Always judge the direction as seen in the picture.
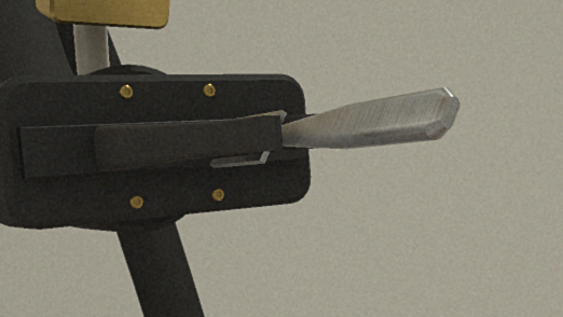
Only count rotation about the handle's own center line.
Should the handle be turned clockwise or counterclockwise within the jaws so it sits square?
Counterclockwise
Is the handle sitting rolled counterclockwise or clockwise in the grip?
Clockwise
